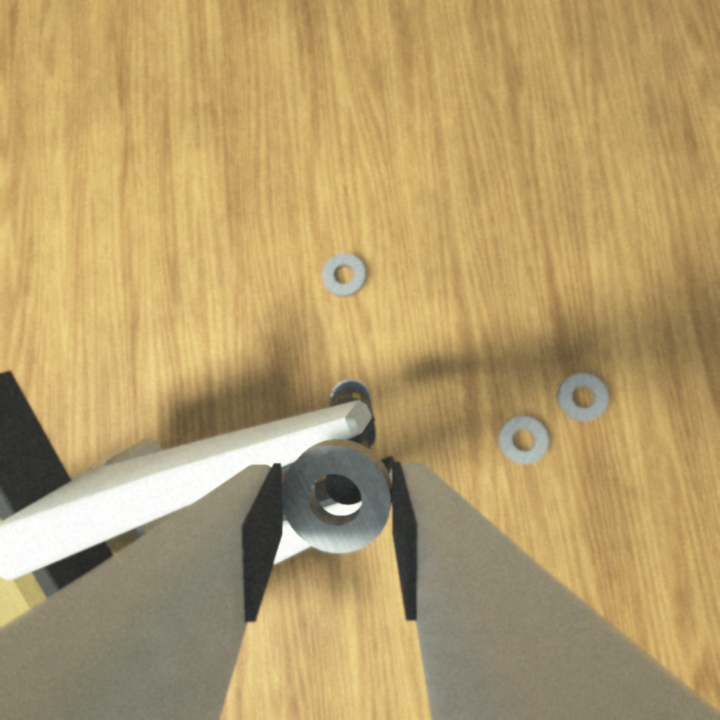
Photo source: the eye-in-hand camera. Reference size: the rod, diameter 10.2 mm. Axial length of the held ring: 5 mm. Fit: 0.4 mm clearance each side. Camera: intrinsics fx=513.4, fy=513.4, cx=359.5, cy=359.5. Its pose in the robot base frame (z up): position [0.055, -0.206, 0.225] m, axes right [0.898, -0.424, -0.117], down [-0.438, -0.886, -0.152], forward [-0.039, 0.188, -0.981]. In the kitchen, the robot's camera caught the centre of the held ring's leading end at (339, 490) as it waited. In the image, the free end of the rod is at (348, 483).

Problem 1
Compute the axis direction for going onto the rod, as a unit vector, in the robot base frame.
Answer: [0.00, 0.29, -0.96]

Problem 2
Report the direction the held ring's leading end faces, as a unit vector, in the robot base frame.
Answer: [0.14, 0.23, -0.96]

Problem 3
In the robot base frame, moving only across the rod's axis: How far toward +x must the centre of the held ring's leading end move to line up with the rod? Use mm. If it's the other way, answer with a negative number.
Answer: 2

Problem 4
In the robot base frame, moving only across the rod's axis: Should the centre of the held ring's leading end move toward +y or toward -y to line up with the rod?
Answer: -y

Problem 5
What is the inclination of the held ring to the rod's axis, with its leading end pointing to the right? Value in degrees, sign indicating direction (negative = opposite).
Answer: 8.9

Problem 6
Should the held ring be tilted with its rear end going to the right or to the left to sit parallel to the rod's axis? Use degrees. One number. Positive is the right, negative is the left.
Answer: 8.9

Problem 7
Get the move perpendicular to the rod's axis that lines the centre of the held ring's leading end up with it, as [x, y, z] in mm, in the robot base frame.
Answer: [1.6, -0.8, -0.2]

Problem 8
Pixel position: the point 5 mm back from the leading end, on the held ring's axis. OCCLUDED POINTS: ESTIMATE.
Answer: (335, 499)

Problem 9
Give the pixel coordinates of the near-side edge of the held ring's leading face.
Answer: (342, 438)

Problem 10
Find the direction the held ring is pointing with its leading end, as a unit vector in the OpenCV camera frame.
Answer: [0.14, -0.12, 0.98]

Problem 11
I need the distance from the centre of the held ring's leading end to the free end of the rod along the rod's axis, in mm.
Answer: 4 mm

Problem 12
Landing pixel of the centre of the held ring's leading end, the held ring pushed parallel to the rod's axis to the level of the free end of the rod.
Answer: (340, 483)

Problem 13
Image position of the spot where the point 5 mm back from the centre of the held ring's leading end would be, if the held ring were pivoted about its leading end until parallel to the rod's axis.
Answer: (339, 499)
